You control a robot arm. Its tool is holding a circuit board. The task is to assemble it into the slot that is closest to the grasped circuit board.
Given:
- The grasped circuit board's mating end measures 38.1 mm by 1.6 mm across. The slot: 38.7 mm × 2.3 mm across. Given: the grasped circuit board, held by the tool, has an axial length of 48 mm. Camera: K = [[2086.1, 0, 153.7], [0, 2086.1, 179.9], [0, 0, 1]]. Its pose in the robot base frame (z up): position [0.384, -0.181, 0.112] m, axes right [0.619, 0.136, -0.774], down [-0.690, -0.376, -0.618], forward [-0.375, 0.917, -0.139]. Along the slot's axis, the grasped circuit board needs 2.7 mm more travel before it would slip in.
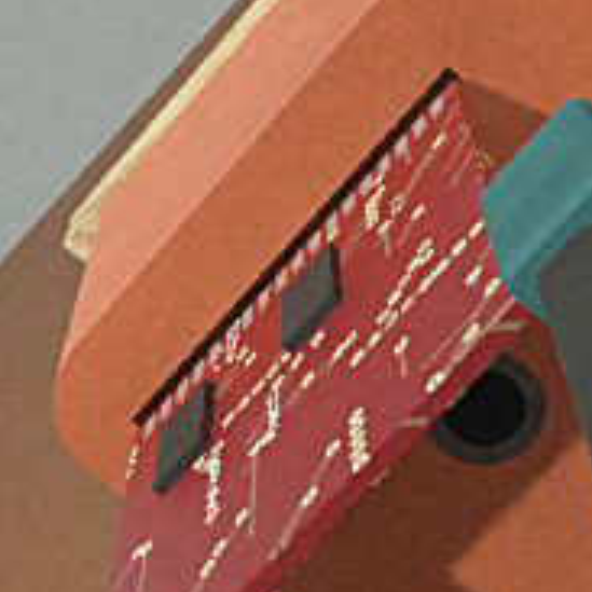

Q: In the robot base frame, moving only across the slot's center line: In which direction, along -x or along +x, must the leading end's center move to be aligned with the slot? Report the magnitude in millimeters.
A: 0.2 mm -x
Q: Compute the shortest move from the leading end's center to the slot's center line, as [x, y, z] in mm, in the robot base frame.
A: [-0.2, 0.0, 0.1]
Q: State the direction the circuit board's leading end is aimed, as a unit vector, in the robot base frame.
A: [-0.12, 0.99, -0.01]
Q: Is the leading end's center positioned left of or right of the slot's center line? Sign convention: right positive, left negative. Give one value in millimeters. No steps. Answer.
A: +0.2
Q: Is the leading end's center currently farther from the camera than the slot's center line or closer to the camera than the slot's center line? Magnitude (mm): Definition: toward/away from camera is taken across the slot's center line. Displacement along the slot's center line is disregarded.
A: 0.1 mm closer
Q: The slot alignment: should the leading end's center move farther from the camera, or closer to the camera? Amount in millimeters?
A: 0.1 mm farther
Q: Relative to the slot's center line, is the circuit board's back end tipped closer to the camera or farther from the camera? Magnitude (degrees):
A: 0.3 degrees closer
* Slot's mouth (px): [295, 257]
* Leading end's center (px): [297, 267]
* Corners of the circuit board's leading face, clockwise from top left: [452, 79], [468, 93], [151, 444], [136, 432]
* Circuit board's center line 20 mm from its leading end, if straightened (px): [299, 363]
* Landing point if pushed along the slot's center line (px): [297, 256]
